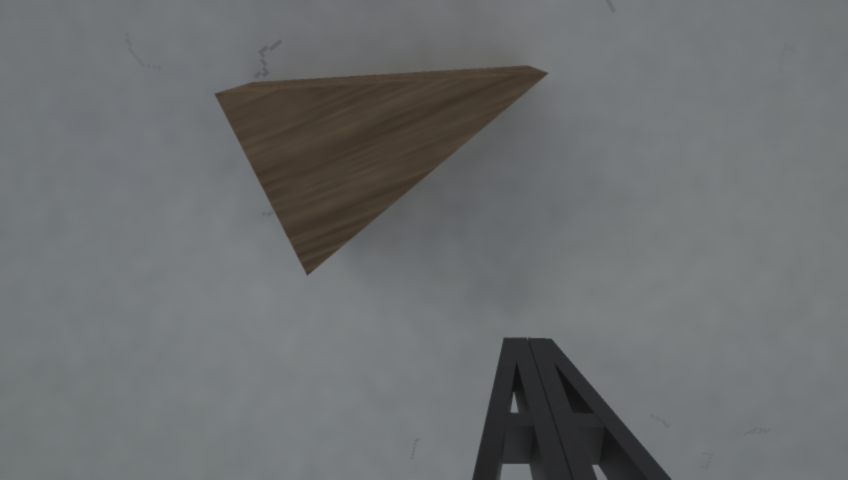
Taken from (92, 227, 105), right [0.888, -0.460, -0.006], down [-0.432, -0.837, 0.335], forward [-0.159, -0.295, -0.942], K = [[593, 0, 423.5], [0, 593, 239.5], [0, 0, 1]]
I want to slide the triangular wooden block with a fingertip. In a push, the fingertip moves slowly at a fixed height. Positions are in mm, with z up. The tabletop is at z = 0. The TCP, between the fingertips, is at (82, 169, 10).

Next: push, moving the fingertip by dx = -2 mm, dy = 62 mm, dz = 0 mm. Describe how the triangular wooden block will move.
It slides, and turns counterclockwise by about 50° (seen from above).
